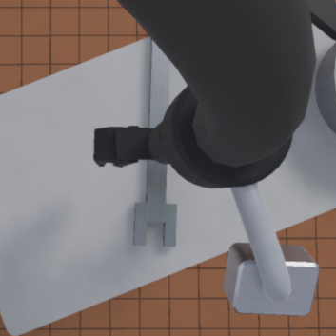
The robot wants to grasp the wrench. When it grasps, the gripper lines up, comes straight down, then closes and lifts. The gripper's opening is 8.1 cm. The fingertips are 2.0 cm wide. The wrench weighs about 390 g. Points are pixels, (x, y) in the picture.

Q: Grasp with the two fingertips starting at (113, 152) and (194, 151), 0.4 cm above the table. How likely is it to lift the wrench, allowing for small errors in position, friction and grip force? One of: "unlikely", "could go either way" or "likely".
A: likely
